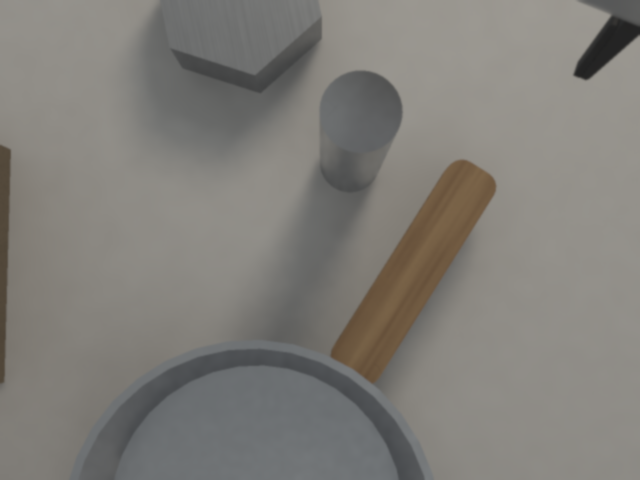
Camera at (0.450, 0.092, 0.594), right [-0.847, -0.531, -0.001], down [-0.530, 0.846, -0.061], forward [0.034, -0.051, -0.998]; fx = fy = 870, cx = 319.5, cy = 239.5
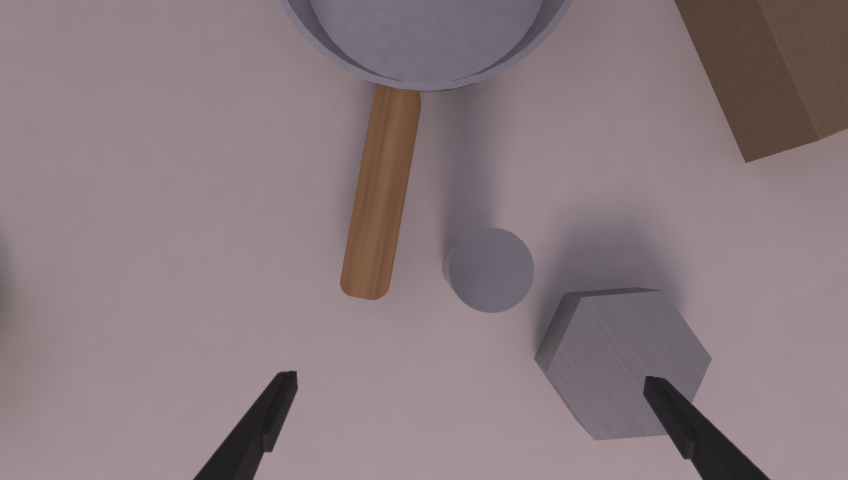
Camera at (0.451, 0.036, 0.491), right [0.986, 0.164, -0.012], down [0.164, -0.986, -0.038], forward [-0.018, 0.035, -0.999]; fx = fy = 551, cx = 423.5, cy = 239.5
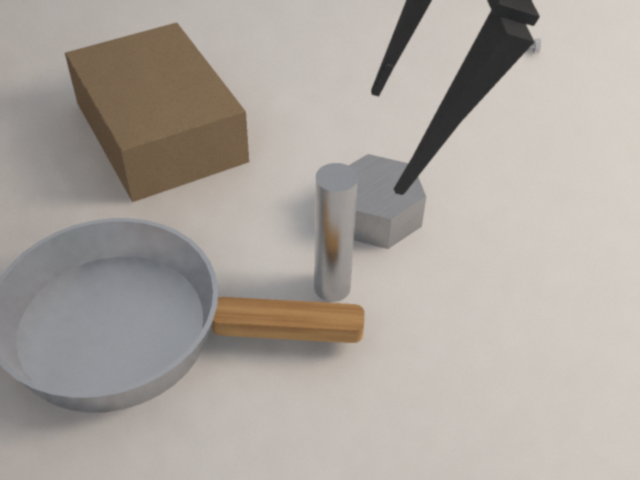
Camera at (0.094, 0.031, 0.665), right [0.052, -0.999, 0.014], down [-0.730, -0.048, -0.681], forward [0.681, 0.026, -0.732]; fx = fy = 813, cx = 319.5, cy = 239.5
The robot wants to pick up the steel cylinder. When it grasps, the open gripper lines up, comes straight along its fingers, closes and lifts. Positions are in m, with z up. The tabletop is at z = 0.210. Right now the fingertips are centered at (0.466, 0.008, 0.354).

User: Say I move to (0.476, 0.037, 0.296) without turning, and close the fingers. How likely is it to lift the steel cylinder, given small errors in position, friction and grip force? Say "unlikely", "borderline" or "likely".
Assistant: likely

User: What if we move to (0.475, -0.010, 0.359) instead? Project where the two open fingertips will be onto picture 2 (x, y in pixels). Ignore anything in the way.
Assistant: (317, 461) and (677, 468)

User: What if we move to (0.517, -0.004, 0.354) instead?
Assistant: (494, 460) and (844, 466)
